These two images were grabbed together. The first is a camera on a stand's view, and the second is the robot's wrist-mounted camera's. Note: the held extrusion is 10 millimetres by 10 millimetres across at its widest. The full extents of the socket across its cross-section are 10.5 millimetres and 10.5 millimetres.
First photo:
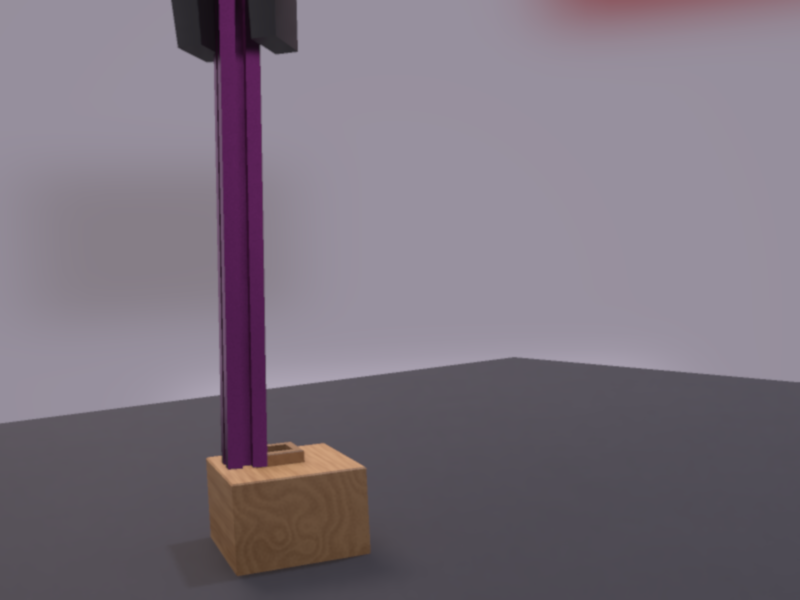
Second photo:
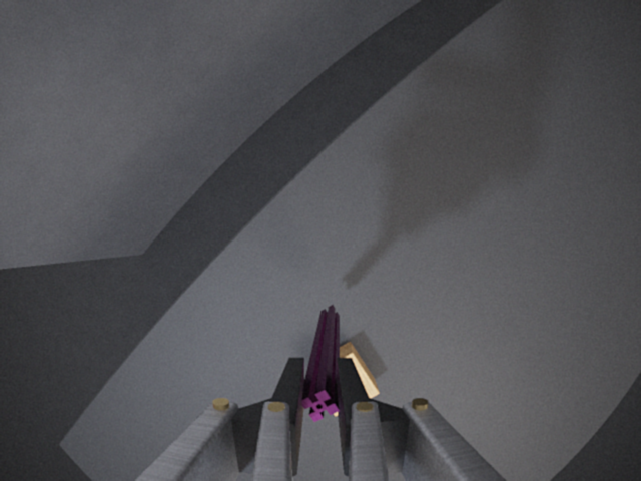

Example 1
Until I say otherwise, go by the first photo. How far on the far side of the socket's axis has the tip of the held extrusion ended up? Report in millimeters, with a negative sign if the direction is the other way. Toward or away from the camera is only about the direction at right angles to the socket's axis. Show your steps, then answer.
The first photo: tip at (244, 464), socket at (274, 448)
The second photo: tip at (330, 313), socket at (347, 390)
Let g be the gap along the axis, d the offset away from the first photo's camera, and s the offset to the right in the first photo
s ≈ -8.8 mm
In the first photo it looks -3.5 mm out along the axis: 0.98 g + 0.19 d = -3.5
In the second photo it looks -56.9 mm out along the axis: 0.47 g + 0.86 d + 0.18 s = -56.9
Solving: g = 10.0 mm, d = -69.8 mm
Answer: -69.8
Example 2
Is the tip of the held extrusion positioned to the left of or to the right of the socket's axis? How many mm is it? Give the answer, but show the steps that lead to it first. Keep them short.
Tip at (244, 464), socket at (274, 448)
Gap along the axis ≈ 10.2 mm
Pushed straight in, it lands at (246, 503)
Its miss has a component of 30.2 px left
Scale that way ≈ 3.43 px/mm
Offset = 30.2 / 3.43 = 8.8 mm
Answer: left, 8.8 mm
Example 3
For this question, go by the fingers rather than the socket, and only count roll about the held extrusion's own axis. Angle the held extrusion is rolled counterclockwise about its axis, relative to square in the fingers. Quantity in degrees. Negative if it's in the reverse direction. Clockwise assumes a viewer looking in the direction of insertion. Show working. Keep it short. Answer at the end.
Across its tip, its midline runs from (224, 466) to (263, 462)
Square in the fingers, that would run from (225, 463) to (262, 464)
So it's rolled about 31° counterclockwise
Answer: 31
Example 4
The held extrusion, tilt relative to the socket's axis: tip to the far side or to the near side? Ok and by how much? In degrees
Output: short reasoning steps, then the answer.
If it were straight, the held extrusion would be seen about 78° from end-on
It's seen about 78° from end-on
Its back end leans 78 - 78 = 0°
Answer: 0°
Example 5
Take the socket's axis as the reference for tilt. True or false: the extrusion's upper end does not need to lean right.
true
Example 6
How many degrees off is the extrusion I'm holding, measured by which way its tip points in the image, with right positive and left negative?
-2°
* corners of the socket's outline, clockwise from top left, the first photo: (255, 447), (285, 444), (293, 449), (262, 453)
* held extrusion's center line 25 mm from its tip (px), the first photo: (242, 367)
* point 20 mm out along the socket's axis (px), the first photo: (270, 389)
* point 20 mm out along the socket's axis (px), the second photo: (349, 402)
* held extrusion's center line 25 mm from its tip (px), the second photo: (329, 323)
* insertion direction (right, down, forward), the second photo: [0.02, -0.01, 1.00]
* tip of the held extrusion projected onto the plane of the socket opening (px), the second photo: (330, 310)
